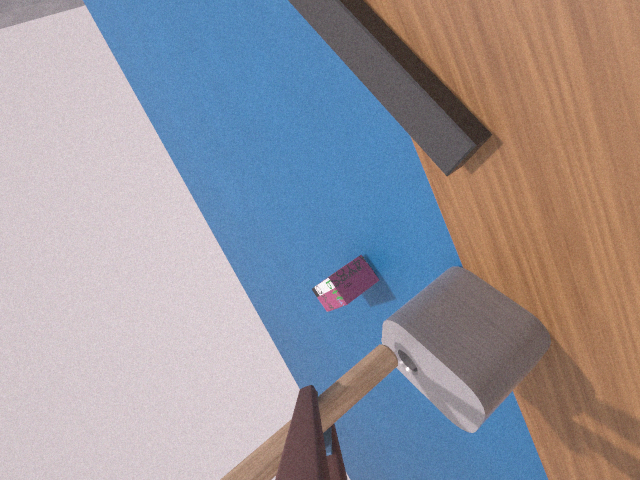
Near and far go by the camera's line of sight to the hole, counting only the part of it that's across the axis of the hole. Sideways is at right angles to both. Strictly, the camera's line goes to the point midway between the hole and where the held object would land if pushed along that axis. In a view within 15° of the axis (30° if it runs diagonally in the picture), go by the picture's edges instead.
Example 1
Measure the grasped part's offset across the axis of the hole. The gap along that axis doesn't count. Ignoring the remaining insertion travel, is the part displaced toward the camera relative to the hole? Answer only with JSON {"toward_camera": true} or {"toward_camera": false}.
{"toward_camera": true}
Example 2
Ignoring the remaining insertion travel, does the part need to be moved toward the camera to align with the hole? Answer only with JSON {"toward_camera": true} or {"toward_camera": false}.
{"toward_camera": false}
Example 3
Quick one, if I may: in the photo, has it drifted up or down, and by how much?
Up, 6 mm
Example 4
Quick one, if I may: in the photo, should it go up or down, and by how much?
Down, 6 mm
